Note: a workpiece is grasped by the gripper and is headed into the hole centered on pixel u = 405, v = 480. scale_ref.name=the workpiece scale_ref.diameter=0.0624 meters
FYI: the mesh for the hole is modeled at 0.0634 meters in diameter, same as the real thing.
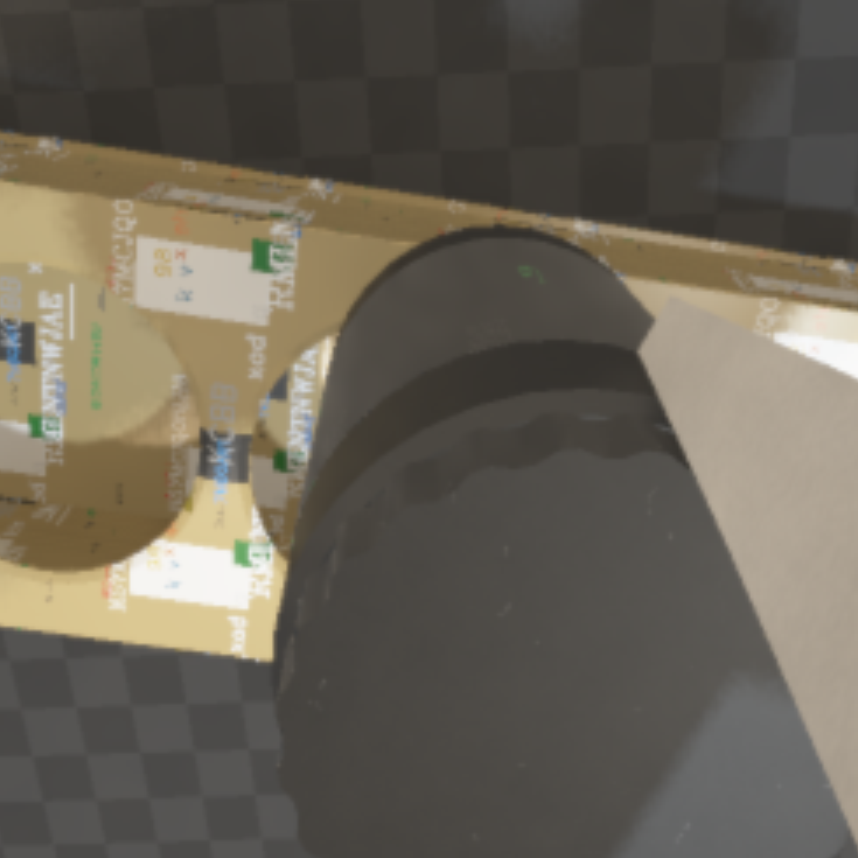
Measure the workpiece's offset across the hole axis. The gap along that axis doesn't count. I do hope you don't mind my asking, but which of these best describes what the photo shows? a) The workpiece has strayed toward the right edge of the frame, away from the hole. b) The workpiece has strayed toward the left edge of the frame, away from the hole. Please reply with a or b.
a
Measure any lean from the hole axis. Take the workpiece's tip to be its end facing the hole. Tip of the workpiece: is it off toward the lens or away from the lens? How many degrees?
Away from the lens, 2°
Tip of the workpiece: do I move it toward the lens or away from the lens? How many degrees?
Toward the lens, 2°
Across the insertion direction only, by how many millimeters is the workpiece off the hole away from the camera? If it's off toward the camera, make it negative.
-20.8 mm
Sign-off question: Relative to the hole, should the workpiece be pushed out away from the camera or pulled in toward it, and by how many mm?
Out away from the camera, 20.8 mm
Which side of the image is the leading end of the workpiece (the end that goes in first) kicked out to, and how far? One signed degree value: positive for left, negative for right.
3°
